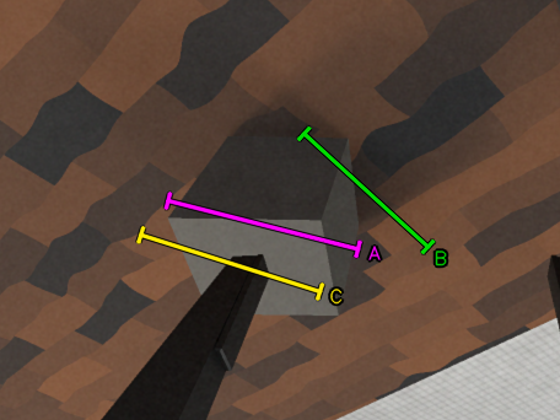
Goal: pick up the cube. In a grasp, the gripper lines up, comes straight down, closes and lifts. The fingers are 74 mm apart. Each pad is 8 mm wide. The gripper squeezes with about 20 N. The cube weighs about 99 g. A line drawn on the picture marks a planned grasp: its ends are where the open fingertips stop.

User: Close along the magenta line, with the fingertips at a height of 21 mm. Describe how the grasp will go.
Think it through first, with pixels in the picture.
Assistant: Open fingertips: (168, 200) and (358, 249)
Way in: clear.
The fingers overlap it by 27 mm from their tips.
Width at the pads: 51 mm
Once gripped, the pads press on it about 15° from head-on.
Weight: about 99 g
Center of mass: (281, 222), 7 mm horizontally from the middle of where it's gripped
The pads can hold that.
Answer: It's held firmly, and lifts cleanly.
